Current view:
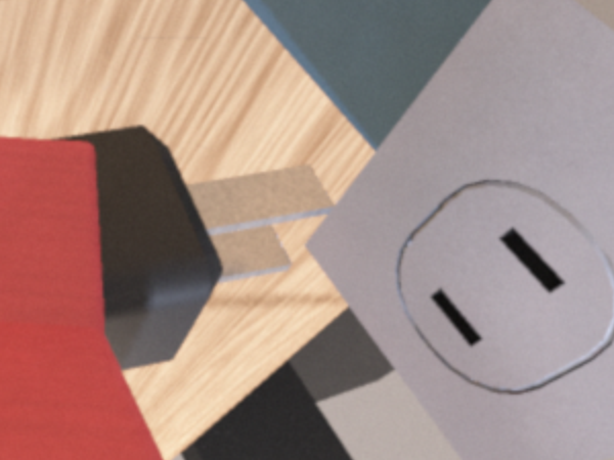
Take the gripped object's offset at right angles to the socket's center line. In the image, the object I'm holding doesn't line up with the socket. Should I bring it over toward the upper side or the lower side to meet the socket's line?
lower
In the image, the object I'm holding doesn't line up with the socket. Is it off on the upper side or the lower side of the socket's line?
upper
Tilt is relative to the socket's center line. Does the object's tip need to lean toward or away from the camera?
It needs to lean away from the camera.
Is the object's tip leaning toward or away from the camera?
It's leaning toward the camera.
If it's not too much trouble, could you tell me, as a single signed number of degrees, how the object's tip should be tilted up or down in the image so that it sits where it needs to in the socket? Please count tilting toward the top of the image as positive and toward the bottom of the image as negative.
+7.6°
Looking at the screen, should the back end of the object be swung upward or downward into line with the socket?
downward
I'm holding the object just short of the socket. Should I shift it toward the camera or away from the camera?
I should shift it toward the camera.
